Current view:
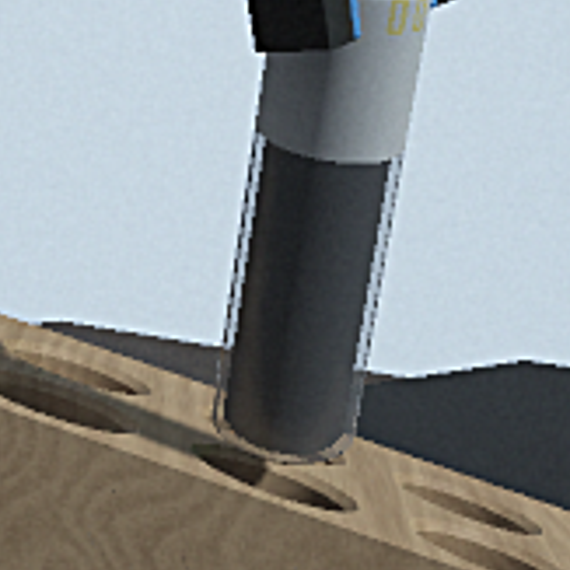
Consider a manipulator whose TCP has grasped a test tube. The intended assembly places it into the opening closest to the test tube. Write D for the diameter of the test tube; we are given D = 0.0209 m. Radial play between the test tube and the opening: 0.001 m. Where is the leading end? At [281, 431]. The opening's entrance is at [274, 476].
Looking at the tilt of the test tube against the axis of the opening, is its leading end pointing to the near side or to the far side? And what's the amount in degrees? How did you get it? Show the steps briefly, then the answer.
If it were straight, the test tube would be seen about 81° from end-on
It's seen about 61° from end-on
Its tail end leans 81 - 61 = 20° to the near side, so its leading end points to the far side
Answer: far side, 20 degrees

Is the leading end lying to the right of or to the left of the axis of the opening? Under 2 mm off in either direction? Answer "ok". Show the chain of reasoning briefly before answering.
Leading end at [281, 431], opening at [274, 476]
Gap along the axis ≈ 6.6 mm
Pushed straight in, it lands at [267, 474]
Its miss has a component of 7.8 px left
Scale that way ≈ 6.92 px/mm
Offset = 7.8 / 6.92 = 1.1 mm
Answer: ok

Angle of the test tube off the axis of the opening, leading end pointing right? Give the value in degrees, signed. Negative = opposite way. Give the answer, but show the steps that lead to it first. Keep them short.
Leading end at [281, 431]
50 mm back along its center line: [334, 110]
If it were straight, that would be at [392, 105]
The difference has a component of 52.1 px left
At about 7.09 px/mm, that's 52.1 / 7.09 = 7.3 mm
Its tail end leans asin(7.3 / 50) = 8° that way, so its leading end points right
Answer: 8

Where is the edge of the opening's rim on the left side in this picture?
[200, 449]

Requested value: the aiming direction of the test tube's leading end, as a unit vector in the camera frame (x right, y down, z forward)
[-0.13, 0.94, 0.30]

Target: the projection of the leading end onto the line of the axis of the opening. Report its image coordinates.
[289, 433]
